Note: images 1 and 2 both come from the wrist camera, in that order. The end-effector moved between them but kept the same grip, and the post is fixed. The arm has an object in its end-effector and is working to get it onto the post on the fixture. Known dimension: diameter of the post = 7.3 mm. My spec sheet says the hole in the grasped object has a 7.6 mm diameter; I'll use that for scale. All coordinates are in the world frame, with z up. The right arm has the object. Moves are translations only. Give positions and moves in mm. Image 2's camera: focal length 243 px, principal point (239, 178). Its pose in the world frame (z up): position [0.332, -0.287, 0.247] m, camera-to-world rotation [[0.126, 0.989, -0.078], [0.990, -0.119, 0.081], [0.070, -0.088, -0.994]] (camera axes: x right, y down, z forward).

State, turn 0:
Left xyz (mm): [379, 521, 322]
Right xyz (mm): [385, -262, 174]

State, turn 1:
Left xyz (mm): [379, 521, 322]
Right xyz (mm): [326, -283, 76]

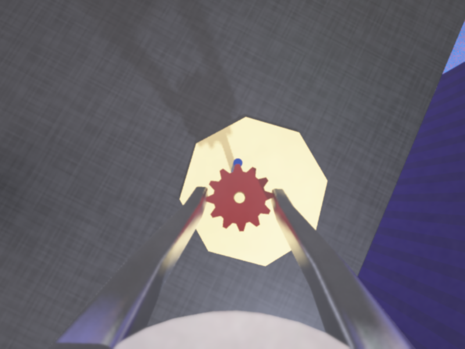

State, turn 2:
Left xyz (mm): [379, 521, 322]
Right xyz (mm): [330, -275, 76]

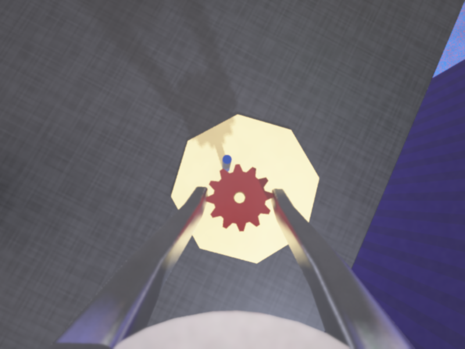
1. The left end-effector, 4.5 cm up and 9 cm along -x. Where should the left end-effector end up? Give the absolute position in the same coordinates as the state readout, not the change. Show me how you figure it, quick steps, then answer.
Now at [379, 521, 322]
Move by [-90, 0, 45]
x: 379 - 90 = 289
y: 521 + 0 = 521
z: 322 + 45 = 367
Answer: [289, 521, 367]
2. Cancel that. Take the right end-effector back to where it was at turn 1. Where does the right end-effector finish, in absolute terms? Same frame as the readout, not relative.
[326, -283, 76]
